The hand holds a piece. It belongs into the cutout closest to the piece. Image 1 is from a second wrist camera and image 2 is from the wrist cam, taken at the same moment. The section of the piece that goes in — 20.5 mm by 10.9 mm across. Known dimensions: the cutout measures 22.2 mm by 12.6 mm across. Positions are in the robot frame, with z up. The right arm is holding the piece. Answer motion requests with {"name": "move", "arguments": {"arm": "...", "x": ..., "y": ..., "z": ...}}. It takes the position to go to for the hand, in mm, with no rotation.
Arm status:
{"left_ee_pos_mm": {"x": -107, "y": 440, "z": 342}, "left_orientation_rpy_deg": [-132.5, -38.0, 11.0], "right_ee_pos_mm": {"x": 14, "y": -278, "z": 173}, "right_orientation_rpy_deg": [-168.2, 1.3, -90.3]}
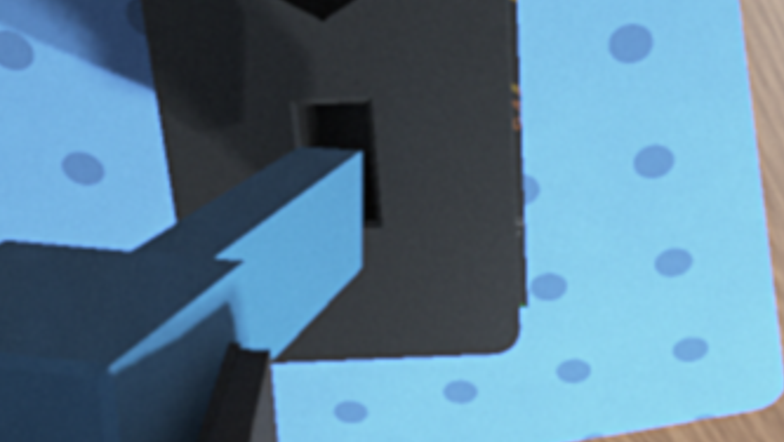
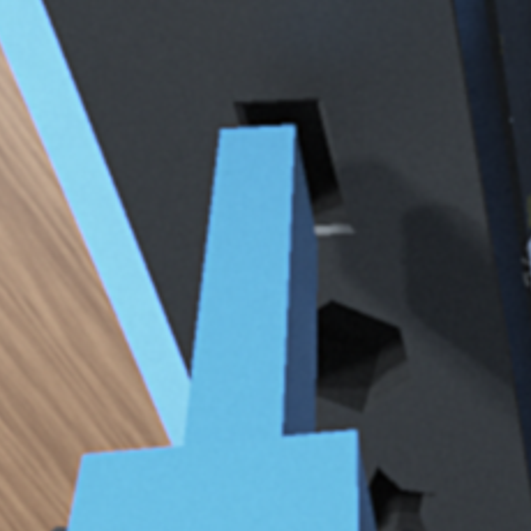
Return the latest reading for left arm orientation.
[-132.5, -38.0, 11.0]
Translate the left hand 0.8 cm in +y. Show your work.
Now at {"x": -107, "y": 440, "z": 342}
Move by {"x": 0, "y": 8, "z": 0}
x: -107 + 0 = -107
y: 440 + 8 = 448
z: 342 + 0 = 342
Answer: {"name": "move", "arguments": {"arm": "left", "x": -107, "y": 448, "z": 342}}
